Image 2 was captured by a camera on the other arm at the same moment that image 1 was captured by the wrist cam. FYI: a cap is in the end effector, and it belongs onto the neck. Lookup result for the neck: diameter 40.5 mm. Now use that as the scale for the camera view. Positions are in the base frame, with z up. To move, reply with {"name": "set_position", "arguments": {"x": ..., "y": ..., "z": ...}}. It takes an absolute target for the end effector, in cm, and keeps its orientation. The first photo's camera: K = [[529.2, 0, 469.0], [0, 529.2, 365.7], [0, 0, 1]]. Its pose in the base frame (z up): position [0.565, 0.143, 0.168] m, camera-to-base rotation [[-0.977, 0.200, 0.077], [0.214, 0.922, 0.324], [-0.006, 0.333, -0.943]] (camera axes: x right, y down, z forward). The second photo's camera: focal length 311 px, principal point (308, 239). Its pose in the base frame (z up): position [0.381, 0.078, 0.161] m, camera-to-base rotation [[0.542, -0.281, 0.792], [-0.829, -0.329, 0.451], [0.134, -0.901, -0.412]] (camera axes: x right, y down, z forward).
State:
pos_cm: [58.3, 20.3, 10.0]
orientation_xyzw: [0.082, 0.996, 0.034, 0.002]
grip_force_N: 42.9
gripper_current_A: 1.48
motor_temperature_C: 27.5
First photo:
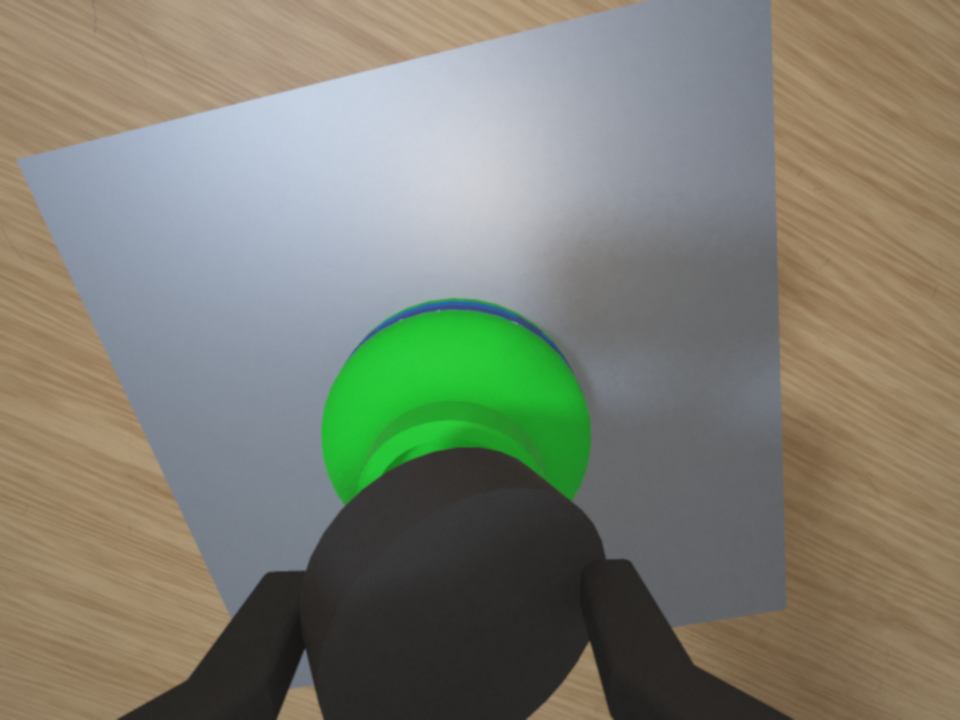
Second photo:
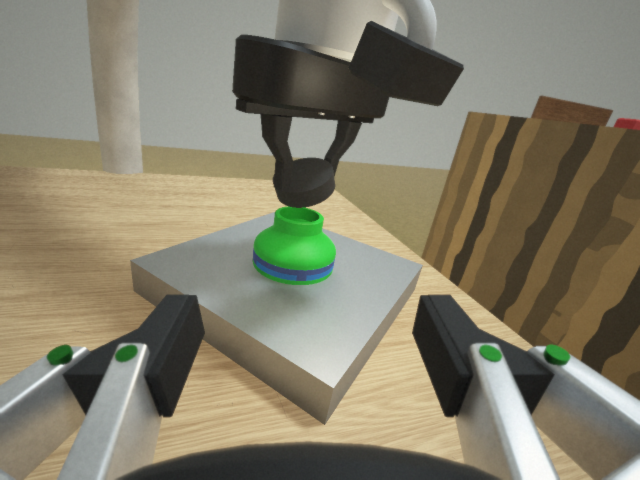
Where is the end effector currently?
[58.3, 20.3, 10.0]
